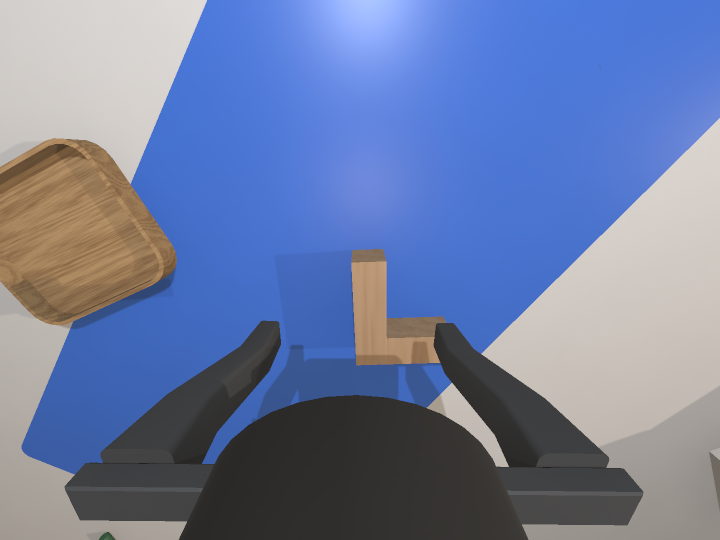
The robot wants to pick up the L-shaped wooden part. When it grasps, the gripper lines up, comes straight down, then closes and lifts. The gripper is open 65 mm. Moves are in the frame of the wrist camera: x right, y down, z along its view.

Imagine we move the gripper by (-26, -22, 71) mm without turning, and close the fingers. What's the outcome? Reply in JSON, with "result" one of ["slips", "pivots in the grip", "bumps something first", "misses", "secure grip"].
{"result": "bumps something first"}

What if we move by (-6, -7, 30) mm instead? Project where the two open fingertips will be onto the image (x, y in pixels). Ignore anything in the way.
(283, 308) and (408, 310)

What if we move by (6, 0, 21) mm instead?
(303, 324) and (435, 326)

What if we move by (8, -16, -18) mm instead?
(290, 298) and (470, 300)

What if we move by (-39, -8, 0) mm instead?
(188, 315) and (343, 317)
